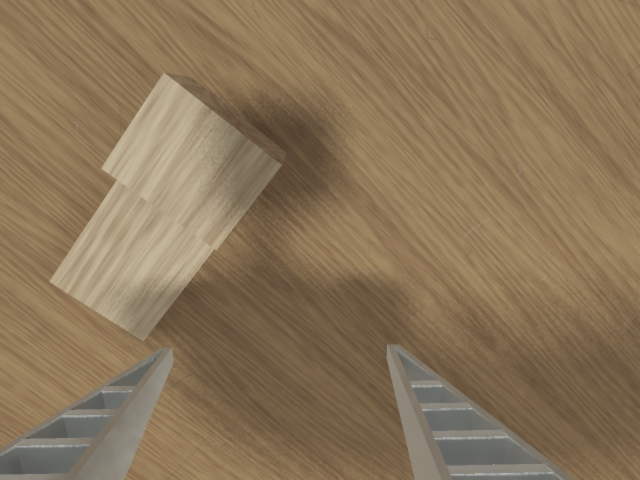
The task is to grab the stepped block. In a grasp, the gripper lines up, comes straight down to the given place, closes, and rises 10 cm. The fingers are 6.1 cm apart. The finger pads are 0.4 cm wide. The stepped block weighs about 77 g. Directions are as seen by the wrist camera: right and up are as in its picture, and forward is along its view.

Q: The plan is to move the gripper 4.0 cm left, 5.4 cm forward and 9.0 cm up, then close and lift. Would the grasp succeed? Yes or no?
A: No

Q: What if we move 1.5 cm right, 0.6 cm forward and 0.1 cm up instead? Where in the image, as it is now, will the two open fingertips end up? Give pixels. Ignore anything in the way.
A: [229, 344] and [433, 341]

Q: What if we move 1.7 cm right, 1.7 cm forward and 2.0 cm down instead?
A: [244, 403] and [432, 400]

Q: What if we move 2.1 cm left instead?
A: [98, 354] and [312, 351]

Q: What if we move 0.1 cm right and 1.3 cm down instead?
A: [175, 401] and [389, 397]
